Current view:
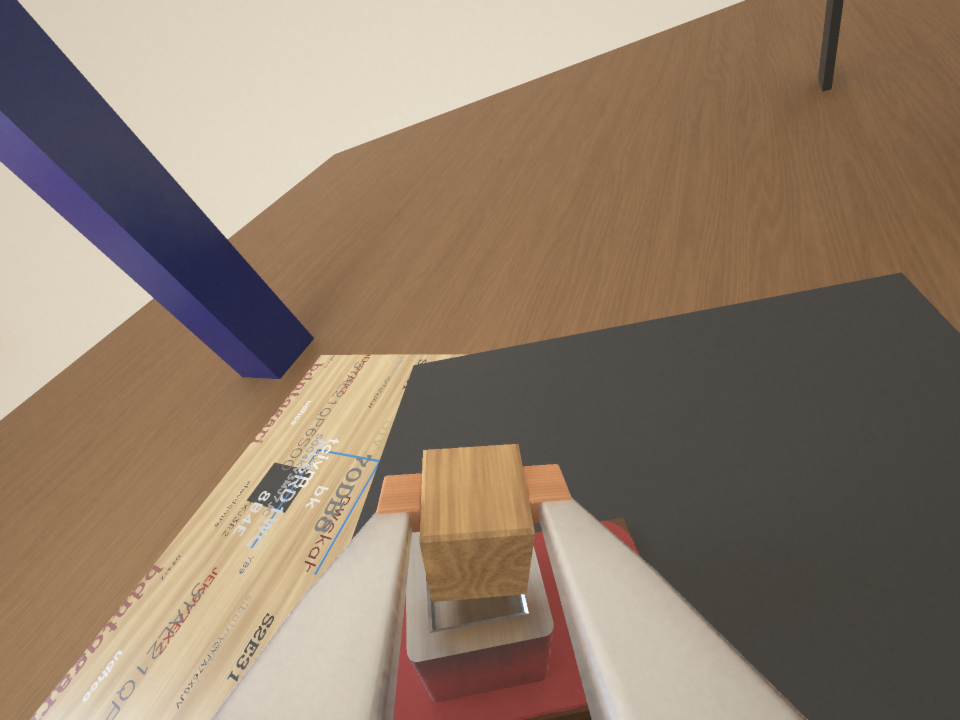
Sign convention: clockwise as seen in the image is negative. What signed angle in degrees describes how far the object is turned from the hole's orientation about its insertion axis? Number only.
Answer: -4.4
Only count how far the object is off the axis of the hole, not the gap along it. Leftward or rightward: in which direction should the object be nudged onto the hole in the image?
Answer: Leftward
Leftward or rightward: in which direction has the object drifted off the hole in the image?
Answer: Rightward
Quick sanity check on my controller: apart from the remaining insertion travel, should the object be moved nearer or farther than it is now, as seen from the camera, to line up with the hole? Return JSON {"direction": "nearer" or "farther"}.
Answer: {"direction": "nearer"}
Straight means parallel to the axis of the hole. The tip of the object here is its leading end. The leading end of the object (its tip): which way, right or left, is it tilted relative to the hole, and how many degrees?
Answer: Left, 3.2°
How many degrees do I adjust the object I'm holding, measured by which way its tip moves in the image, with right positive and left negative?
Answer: 3.2°
